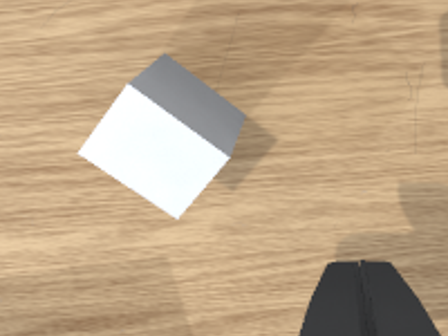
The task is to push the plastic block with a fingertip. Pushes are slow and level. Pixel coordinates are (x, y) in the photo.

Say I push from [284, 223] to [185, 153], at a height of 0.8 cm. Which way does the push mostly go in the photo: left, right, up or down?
left

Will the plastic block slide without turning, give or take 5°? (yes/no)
no
